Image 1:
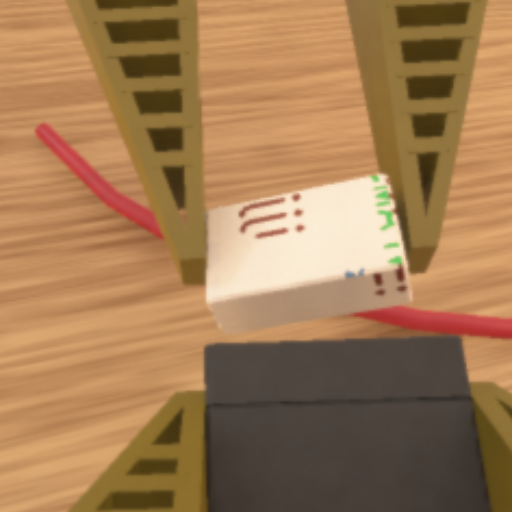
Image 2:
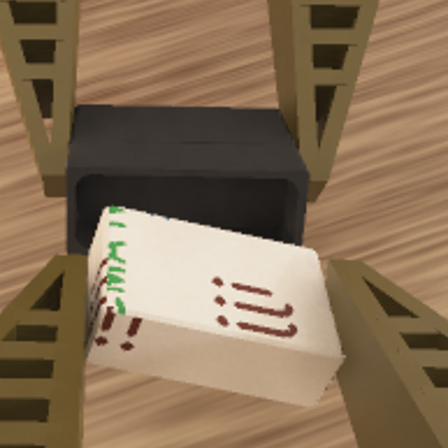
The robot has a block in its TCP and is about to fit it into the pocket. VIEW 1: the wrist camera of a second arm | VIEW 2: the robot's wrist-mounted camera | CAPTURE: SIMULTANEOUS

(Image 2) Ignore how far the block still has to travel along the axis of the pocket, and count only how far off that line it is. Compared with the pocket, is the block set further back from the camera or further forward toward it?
Further back

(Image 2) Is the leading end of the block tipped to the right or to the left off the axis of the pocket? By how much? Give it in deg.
Right, 2°

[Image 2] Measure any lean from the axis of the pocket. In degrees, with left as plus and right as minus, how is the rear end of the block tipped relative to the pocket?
+2°

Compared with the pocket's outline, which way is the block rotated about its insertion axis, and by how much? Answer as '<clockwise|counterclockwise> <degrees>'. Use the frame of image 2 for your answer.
clockwise 14

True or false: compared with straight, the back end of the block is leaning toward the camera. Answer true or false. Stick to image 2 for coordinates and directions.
false

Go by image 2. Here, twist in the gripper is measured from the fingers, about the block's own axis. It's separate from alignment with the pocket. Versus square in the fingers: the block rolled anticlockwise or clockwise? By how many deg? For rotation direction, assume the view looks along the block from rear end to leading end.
Clockwise, 14°
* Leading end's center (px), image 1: (309, 303)
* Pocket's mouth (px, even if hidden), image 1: (327, 357)
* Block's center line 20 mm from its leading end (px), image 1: (300, 222)
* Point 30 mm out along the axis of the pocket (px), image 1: (313, 211)
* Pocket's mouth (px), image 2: (185, 214)
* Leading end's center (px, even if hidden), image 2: (201, 252)
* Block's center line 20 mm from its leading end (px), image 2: (211, 344)
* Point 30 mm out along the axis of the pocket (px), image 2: (198, 311)
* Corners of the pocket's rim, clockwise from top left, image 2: (75, 174), (299, 179), (291, 254), (75, 248)
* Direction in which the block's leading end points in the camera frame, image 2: [0.05, -0.56, 0.83]
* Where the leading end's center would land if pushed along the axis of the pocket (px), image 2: (196, 221)
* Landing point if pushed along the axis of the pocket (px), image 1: (314, 359)

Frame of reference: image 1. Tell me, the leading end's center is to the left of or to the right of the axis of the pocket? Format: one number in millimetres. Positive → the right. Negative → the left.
-2.3

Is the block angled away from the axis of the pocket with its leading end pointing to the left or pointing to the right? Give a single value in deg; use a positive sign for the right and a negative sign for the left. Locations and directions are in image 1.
1
